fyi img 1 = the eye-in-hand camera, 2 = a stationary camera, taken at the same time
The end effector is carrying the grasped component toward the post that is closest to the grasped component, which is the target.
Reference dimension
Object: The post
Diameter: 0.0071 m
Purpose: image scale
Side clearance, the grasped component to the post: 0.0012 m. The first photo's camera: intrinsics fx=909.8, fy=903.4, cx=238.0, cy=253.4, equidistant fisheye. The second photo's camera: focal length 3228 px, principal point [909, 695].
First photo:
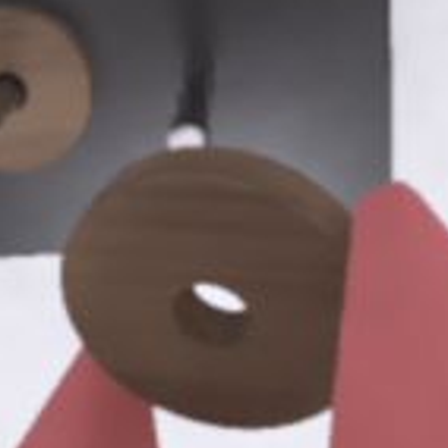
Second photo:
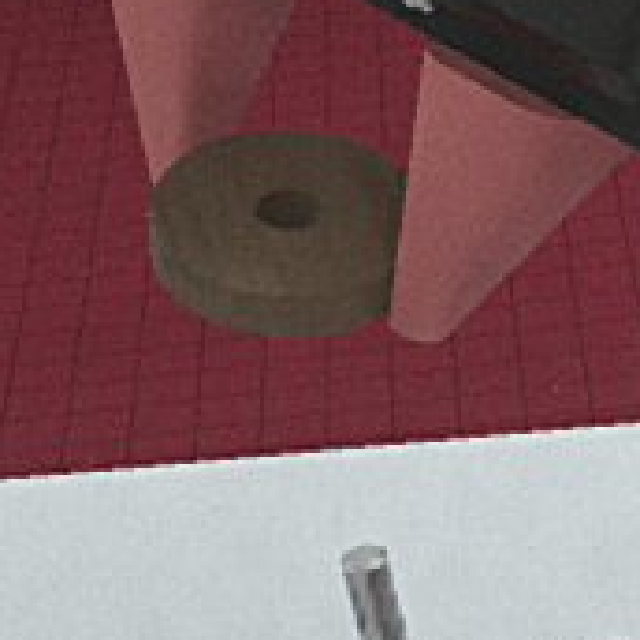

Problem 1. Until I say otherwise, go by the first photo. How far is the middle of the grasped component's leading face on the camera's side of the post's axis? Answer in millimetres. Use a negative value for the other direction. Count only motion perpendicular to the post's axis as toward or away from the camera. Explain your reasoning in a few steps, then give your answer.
The first photo: leading end at [227, 279], post at [187, 147]
The second photo: leading end at [289, 252], post at [362, 554]
Let g be the gap along the axis, d the offset away from the first photo's camera, and s the offset to the right in the first photo
s ≈ 7.3 mm
In the first photo it looks 15.1 mm out along the axis: 0.33 g + 0.94 d - 0.07 s = 15.1
In the second photo it looks 43.3 mm out along the axis: 0.87 g - 0.03 d + 0.5 s = 43.3
Solving: g = 45.6 mm, d = 0.6 mm
Final answer: -0.6

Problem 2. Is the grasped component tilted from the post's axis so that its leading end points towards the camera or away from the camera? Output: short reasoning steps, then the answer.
Leading end at [227, 279]
10 mm back along its center line: [204, 332]
If it were straight, that would be at [226, 320]
The difference has a component of 16.2 px away from the camera
At about 7.63 px/mm, that's 16.2 / 7.63 = 2.1 mm
Its back end leans asin(2.1 / 10) = 12° that way, so its leading end points towards the camera
Final answer: Towards

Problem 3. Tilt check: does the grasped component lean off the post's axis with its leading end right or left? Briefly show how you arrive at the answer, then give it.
Leading end at [227, 279]
10 mm back along its center line: [204, 332]
If it were straight, that would be at [226, 320]
The difference has a component of 20.2 px left
At about 8.91 px/mm, that's 20.2 / 8.91 = 2.3 mm
Its back end leans asin(2.3 / 10) = 13° that way, so its leading end points right
Final answer: Right

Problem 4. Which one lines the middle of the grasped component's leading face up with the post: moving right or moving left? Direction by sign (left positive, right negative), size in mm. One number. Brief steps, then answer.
Leading end at [227, 279], post at [187, 147]
Gap along the axis ≈ 45.8 mm
Pushed straight on, it lands at [230, 154]
Its miss has a component of 43.5 px right
Scale that way ≈ 5.99 px/mm
Offset = 43.5 / 5.99 = 7.3 mm
Final answer: 7.3
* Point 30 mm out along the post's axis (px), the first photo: [175, 218]
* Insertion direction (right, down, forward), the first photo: [0.00, -0.43, 0.90]
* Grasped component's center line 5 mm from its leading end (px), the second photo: [289, 223]
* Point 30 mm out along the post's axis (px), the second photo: [314, 375]
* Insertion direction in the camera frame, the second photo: [0.13, 0.82, 0.56]
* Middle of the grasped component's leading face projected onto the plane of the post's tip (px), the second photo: [362, 529]
